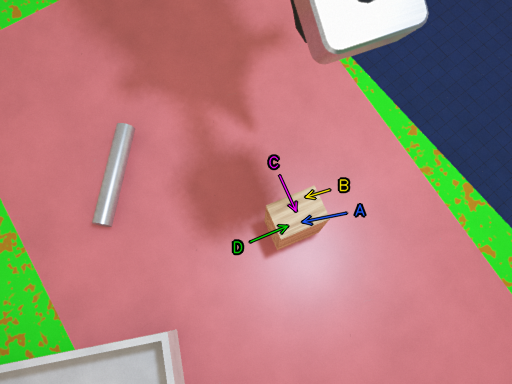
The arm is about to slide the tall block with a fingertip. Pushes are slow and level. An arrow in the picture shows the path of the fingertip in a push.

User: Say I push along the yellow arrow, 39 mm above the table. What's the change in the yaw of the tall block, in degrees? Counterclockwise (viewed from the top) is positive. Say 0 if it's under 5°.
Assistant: 14
